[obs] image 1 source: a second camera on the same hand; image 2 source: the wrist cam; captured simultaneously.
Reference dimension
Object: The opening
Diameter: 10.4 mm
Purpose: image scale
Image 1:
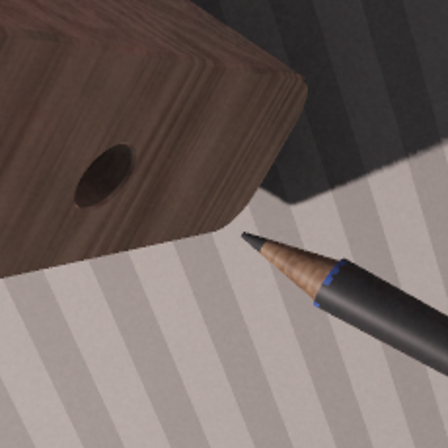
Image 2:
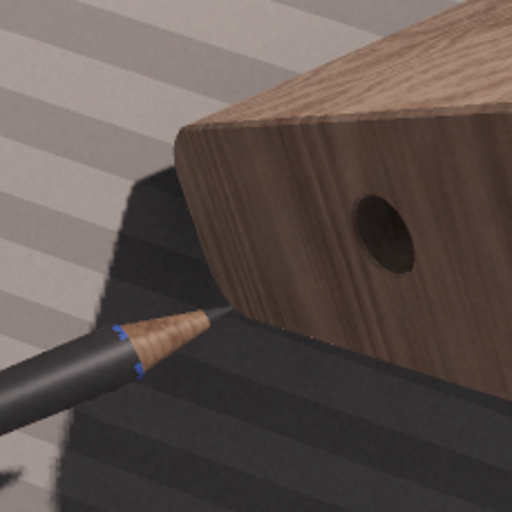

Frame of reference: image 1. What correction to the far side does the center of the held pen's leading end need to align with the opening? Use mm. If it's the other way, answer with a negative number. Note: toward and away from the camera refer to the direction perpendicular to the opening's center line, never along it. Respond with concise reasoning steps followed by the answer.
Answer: Image 1: leading end at (242, 234), opening at (106, 177)
Image 2: leading end at (231, 308), opening at (381, 235)
Let g be the gap along the axis, d the offset away from image 1's camera, and s the offset downward in image 1
s ≈ -2.7 mm
In image 1 it looks 15.6 mm out along the axis: 0.93 g + 0.37 d = 15.6
In image 2 it looks 1.7 mm across the axis (down is positive): -0.61 d - 0.8 s = 1.7
Solving: g = 16.5 mm, d = 0.8 mm
So: -0.8
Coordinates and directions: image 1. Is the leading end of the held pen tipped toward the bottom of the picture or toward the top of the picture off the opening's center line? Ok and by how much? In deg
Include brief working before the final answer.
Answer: Leading end at (242, 234)
20 mm back along its center line: (378, 308)
If it were straight, that would be at (375, 312)
The difference has a component of 4.9 px toward the top of the picture
At about 6.6 px/mm, that's 4.9 / 6.6 = 0.7 mm
Its back end leans asin(0.7 / 20) = 2° that way, so its leading end points toward the bottom of the picture
So: 2° down
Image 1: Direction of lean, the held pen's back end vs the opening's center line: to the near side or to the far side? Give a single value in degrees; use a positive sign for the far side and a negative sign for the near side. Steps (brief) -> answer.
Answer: If it were straight, the held pen would be seen about 75° from end-on
It's seen about 75° from end-on
Its back end leans 75 - 75 = 0°
So: 0
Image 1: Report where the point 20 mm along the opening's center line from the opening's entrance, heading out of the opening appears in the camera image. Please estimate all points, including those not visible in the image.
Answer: (254, 263)
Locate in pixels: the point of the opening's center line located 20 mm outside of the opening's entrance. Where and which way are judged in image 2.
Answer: (202, 305)
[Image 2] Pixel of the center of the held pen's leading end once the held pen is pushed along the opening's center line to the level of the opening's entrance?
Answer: (377, 251)
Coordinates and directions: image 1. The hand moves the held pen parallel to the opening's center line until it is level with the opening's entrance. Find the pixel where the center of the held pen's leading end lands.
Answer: (121, 163)
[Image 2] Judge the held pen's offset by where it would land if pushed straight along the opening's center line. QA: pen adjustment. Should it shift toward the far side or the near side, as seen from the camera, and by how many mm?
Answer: Near side, 2.4 mm
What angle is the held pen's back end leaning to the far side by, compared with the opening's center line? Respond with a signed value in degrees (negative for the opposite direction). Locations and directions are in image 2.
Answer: +1
